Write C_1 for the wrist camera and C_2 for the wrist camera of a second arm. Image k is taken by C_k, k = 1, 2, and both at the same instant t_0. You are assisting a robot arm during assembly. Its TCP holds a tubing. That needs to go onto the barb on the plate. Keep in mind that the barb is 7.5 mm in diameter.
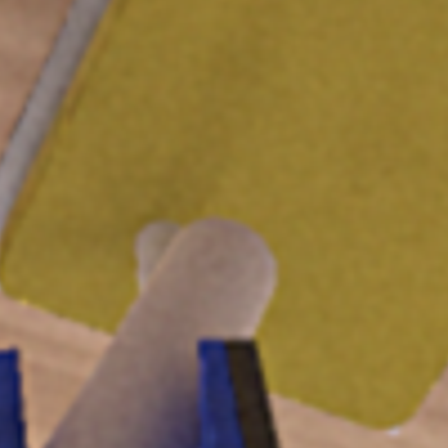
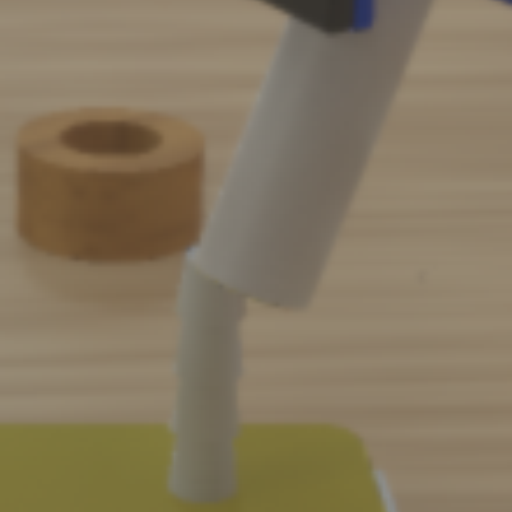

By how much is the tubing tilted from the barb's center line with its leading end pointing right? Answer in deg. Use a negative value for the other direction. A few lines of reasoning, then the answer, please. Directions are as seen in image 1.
Leading end at (222, 266)
30 mm back along its center line: (140, 418)
If it were straight, that would be at (255, 433)
The difference has a component of 111.8 px left
At about 10.78 px/mm, that's 111.8 / 10.78 = 10.4 mm
Its back end leans asin(10.4 / 30) = 20° that way, so its leading end points right
=> 20

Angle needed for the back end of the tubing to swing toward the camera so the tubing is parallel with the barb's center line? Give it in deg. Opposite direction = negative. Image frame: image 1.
-5

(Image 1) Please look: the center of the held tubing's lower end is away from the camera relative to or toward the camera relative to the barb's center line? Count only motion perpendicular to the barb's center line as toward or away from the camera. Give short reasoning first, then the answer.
Image 1: leading end at (222, 266), barb at (177, 360)
Image 2: leading end at (250, 285), barb at (214, 255)
Let g be the gap along the axis, d the offset away from image 1's camera, and s the offset to the right in image 1
s ≈ 6.9 mm
In image 1 it looks -9.7 mm out along the axis: 0.58 g + 0.82 d - 0.03 s = -9.7
In image 2 it looks -2.8 mm out along the axis: 0.93 g + 0.29 d - 0.25 s = -2.8
Solving: g = 3.1 mm, d = -13.8 mm
=> Toward

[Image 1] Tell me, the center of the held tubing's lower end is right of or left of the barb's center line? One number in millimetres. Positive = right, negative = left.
6.9
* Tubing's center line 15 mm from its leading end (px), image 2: (306, 144)
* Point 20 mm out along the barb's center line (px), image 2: (223, 71)
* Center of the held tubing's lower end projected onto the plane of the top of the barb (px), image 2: (248, 313)
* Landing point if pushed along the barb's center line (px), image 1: (219, 252)
